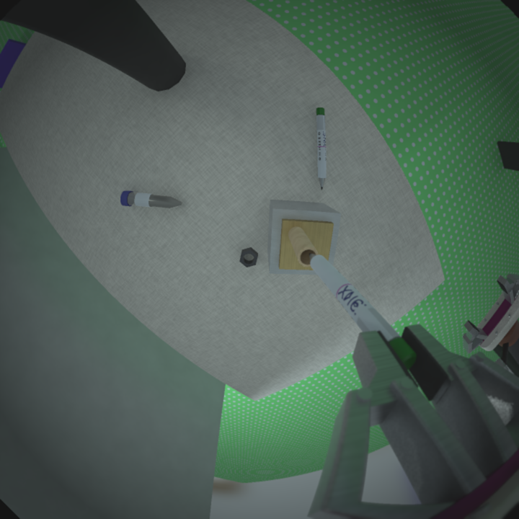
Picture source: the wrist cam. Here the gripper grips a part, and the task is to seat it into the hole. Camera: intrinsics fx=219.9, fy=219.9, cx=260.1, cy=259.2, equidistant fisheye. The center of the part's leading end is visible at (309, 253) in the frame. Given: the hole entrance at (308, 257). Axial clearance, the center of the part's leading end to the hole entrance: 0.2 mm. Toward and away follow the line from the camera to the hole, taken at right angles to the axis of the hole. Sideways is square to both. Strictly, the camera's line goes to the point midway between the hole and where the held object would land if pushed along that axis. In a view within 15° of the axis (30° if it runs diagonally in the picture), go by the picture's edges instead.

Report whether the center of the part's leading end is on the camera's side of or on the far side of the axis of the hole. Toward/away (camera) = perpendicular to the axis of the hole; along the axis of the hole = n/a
camera's side
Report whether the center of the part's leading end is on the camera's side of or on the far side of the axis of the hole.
camera's side
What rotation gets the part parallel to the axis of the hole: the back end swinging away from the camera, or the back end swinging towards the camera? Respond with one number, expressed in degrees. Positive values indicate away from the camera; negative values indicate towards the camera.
-4
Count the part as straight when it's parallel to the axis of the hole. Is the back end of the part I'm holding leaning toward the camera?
No.
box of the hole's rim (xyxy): [300, 249, 316, 264]
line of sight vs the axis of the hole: 26°
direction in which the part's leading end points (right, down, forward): [-0.15, -0.39, 0.91]
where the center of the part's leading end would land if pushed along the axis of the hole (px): (309, 253)
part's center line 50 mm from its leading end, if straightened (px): (325, 283)
